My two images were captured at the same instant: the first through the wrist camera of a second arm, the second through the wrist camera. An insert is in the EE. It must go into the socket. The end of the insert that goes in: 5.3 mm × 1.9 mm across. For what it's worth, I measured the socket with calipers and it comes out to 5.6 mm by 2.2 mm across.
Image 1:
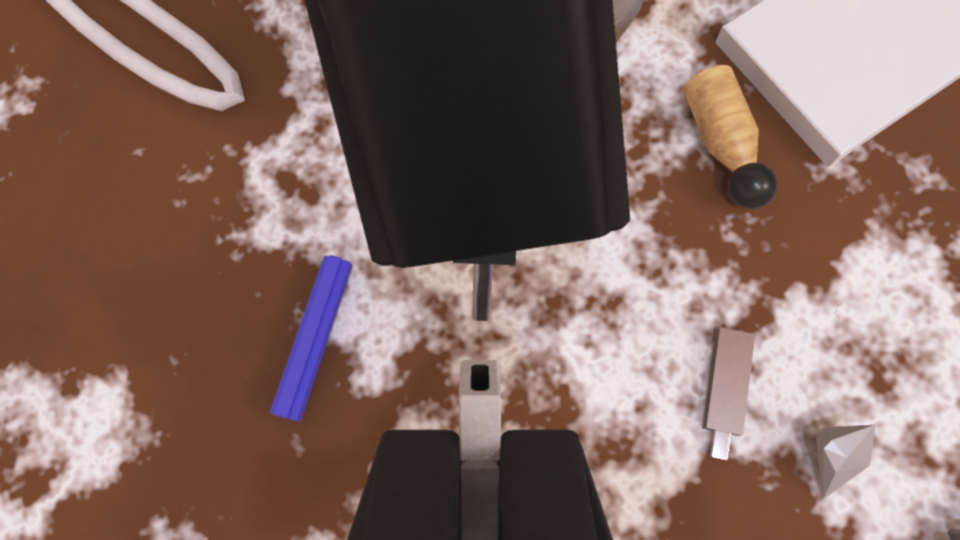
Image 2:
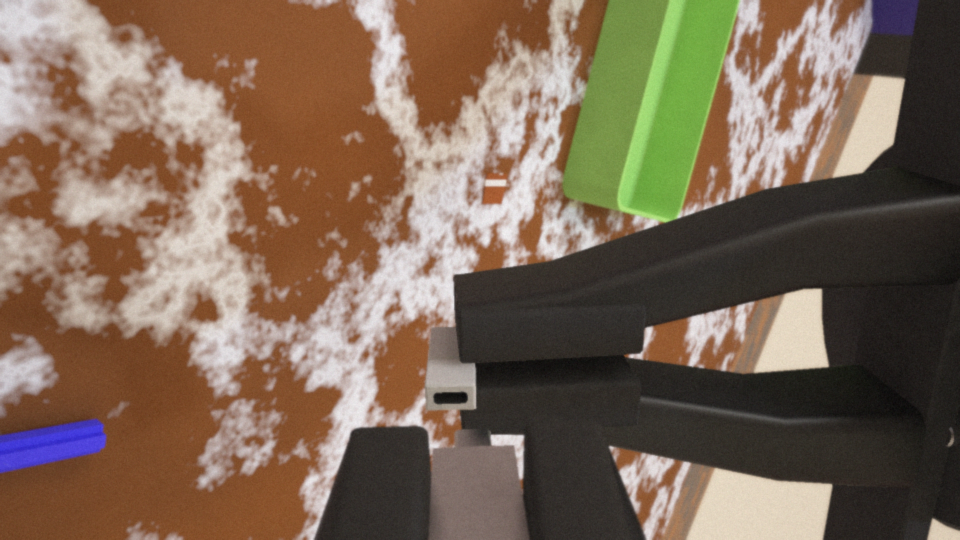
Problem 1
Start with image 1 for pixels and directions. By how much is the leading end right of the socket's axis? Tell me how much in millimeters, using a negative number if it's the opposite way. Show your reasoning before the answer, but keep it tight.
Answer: Leading end at (481, 308), socket at (479, 377)
Gap along the axis ≈ 11.1 mm
Pushed straight in, it lands at (481, 394)
Its miss has a component of 1.1 px right
Scale that way ≈ 8.54 px/mm
Offset = 1.1 / 8.54 = 0.1 mm
So: 0.1
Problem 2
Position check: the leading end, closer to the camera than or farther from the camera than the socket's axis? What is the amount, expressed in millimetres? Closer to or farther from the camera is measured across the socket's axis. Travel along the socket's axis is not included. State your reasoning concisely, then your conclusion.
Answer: Image 1: leading end at (481, 308), socket at (479, 377)
Image 2: leading end at (472, 434), socket at (450, 398)
Let g be the gap along the axis, d the offset away from image 1's camera, and s the offset to the right in image 1
s ≈ 0.1 mm
In image 1 it looks 7.3 mm out along the axis: 0.83 g + 0.56 d = 7.3
In image 2 it looks 3.5 mm across the axis (right is positive): -1.0 d - 0.07 s = 3.5
Solving: g = 11.2 mm, d = -3.5 mm
So: Closer, 3.5 mm
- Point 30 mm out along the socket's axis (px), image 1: (479, 127)
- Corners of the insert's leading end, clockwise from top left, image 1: (472, 296), (489, 297), (490, 321), (471, 321)
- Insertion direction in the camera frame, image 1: [0.00, 0.91, 0.42]
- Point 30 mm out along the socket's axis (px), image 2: (445, 522)
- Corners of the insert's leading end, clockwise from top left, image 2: (454, 429), (490, 428), (490, 439), (454, 441)
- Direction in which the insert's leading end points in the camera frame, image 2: [-0.04, -0.30, 0.95]
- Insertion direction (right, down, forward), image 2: [-0.02, -0.33, 0.94]
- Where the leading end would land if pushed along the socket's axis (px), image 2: (471, 396)
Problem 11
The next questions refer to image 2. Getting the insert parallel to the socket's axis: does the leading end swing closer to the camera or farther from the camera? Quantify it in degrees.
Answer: Closer, 2°
